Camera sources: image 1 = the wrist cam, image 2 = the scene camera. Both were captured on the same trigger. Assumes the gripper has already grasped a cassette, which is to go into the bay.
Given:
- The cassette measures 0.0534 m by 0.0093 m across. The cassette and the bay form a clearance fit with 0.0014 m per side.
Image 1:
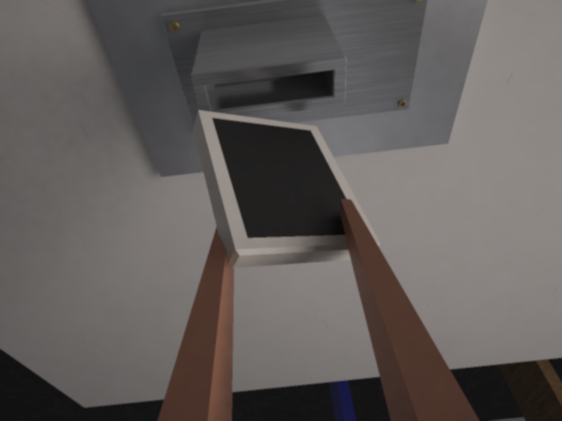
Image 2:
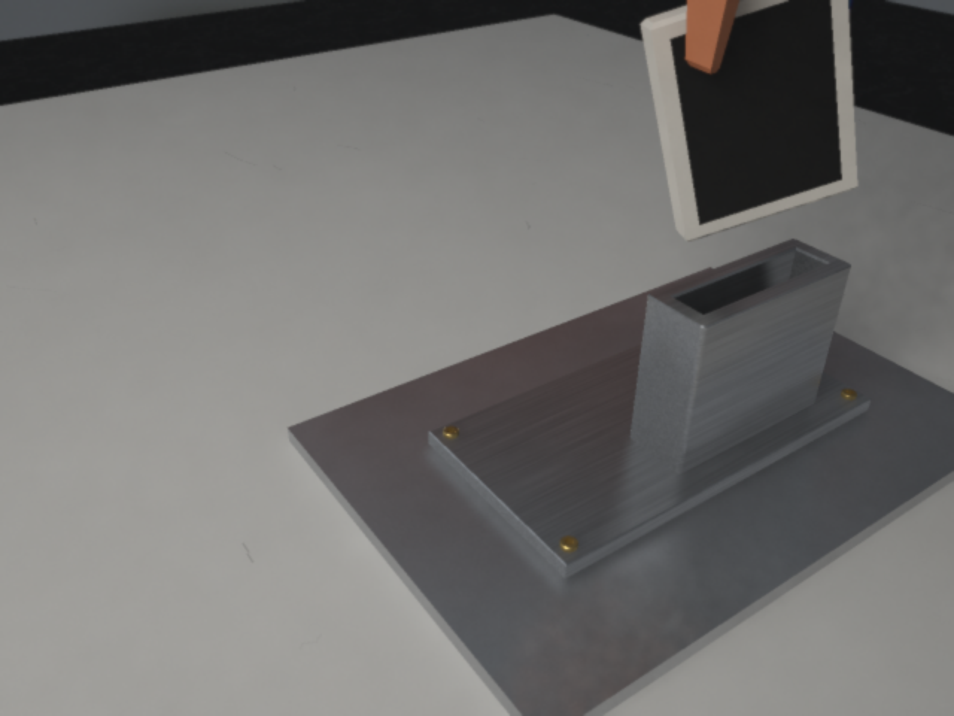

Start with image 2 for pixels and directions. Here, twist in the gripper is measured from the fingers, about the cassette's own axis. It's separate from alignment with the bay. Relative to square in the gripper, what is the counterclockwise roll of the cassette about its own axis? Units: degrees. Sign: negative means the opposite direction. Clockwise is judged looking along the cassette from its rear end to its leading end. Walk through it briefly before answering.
Across its leading end, its midline runs from (685, 237) to (846, 186)
Square in the fingers, that would run from (708, 249) to (819, 177)
So it's rolled about 27° clockwise
So: -27
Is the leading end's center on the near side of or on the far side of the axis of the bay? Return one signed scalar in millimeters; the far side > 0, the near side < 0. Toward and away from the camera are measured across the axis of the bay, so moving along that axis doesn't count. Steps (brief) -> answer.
Image 2: leading end at (765, 212), bay at (752, 278)
Image 1: leading end at (257, 125), bay at (270, 91)
Let g be the gap along the axis, d the offset away from image 2's camera, and s the offset to the right in image 2
s ≈ -0.1 mm
In image 2 it looks 20.4 mm out along the axis: 0.89 g + 0.46 d = 20.4
In image 1 it looks -6.9 mm across the axis (right is positive): -0.81 d - 0.59 s = -6.9
Solving: g = 18.5 mm, d = 8.6 mm
So: +8.6
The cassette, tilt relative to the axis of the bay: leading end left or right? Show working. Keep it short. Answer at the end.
Leading end at (765, 212)
50 mm back along its center line: (747, 48)
If it were straight, that would be at (799, 42)
The difference has a component of 50.5 px left
At about 3.8 px/mm, that's 50.5 / 3.8 = 13.3 mm
Its rear end leans asin(13.3 / 50) = 15° that way, so its leading end points right
So: right
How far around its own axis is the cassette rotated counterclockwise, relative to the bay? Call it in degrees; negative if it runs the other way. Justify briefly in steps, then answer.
Across its leading end, its midline runs from (685, 237) to (846, 186)
Matched to the bay, that would run from (707, 249) to (820, 177)
So it's rolled about 26° clockwise
So: -26
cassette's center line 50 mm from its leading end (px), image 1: (295, 219)
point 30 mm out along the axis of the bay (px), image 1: (274, 127)
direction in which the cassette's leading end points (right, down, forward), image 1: [-0.29, -0.77, 0.57]
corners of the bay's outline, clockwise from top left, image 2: (673, 296), (796, 248), (826, 262), (703, 313)
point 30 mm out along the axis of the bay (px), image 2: (771, 187)
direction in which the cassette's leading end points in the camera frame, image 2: [0.27, 0.81, 0.52]
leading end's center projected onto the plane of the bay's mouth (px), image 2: (754, 266)
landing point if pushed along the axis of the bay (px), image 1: (256, 103)
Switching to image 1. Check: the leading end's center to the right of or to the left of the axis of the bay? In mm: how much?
left, 6.7 mm
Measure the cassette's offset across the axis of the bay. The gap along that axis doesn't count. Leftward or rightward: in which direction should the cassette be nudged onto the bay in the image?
Rightward
